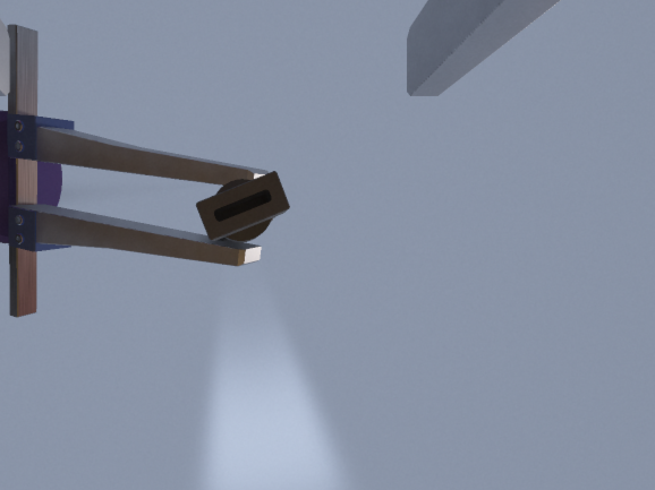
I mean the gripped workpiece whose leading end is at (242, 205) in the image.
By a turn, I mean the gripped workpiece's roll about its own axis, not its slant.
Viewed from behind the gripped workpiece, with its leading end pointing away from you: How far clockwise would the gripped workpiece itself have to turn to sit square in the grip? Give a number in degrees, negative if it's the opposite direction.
-27.6
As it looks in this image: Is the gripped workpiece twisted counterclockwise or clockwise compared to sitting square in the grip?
Counterclockwise
